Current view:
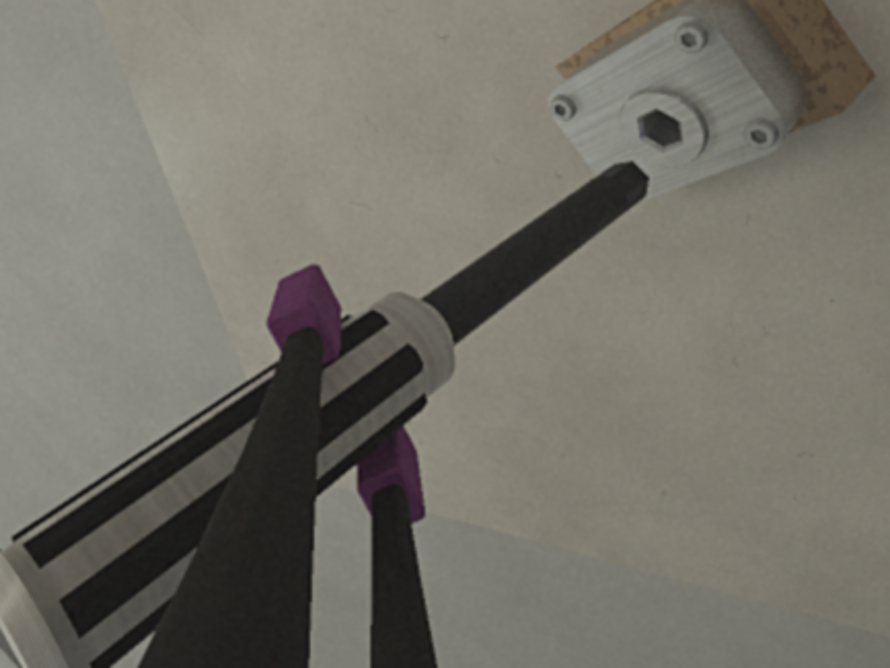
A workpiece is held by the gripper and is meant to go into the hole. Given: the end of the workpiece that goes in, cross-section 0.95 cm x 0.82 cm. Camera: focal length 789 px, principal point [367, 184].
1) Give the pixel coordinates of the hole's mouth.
[660, 130]
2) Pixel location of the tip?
[631, 179]
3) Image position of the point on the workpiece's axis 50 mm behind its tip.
[485, 286]
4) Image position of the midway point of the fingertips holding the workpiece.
[349, 369]
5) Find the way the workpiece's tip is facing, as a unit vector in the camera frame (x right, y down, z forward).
[0.71, -0.38, 0.60]
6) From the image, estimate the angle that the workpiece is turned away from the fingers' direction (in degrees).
49°
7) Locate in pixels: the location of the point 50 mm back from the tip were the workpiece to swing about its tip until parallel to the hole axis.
[503, 330]
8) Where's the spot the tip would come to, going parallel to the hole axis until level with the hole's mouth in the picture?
[679, 122]
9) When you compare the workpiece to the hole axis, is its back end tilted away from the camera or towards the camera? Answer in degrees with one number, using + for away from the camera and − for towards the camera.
-7
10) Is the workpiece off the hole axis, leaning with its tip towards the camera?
No
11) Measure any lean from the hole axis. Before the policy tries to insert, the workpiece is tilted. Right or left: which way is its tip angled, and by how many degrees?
Right, 8 degrees
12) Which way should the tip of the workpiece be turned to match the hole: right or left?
Left
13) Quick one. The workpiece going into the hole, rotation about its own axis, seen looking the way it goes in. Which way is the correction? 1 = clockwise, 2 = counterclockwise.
2
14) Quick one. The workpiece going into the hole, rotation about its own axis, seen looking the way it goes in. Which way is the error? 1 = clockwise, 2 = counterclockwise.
1
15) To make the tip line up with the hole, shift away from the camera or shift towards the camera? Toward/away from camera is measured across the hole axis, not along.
Away
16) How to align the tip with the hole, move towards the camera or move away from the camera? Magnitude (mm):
Away, 5 mm
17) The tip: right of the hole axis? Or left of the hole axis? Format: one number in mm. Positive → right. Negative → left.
+2
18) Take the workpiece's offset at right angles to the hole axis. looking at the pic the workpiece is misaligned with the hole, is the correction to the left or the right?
to the left
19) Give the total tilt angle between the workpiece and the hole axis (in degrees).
11°
